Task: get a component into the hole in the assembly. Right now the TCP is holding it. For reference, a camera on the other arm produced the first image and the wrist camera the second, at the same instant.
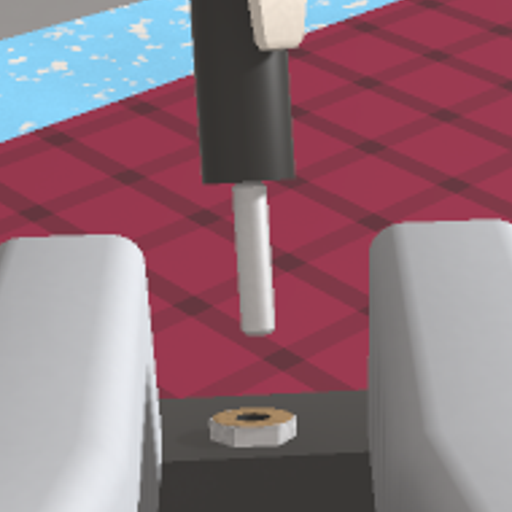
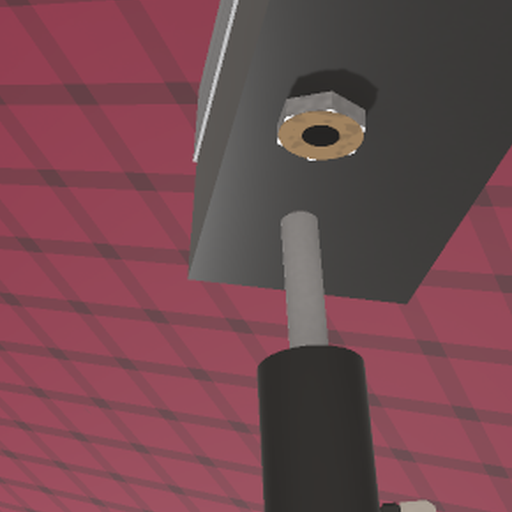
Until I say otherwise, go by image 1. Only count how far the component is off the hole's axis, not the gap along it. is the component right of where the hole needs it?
yes
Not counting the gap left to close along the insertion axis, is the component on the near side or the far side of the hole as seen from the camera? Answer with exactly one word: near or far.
near
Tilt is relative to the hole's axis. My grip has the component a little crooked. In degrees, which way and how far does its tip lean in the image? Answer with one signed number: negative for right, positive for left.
-2°
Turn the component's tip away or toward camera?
away
